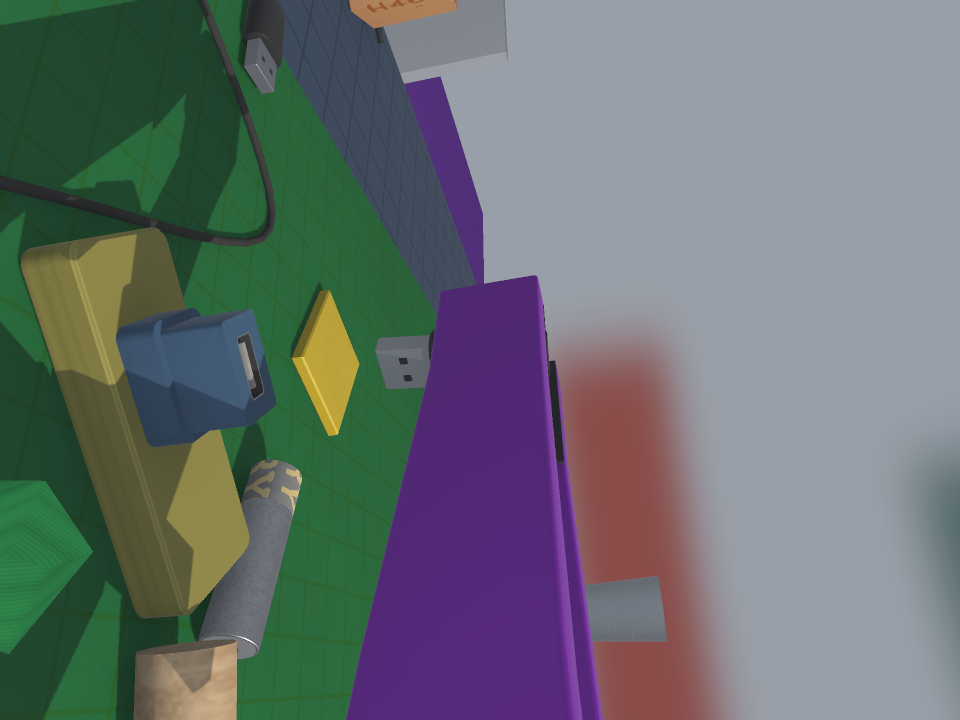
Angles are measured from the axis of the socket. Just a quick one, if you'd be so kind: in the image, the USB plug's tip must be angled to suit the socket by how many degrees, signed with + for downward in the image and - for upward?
+4.7°
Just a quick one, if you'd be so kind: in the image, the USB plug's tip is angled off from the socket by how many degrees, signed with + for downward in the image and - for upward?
-4.7°
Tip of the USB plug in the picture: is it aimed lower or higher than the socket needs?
higher
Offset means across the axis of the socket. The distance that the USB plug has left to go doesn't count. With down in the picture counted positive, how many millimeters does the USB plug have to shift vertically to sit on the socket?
-3.3 mm
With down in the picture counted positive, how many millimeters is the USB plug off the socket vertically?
3.3 mm
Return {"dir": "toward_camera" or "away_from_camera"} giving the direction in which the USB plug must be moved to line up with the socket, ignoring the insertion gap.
{"dir": "toward_camera"}
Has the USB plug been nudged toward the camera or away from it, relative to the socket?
Away from it
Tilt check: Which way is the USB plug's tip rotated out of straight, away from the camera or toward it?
The tip is rotated 3.0° toward the camera.
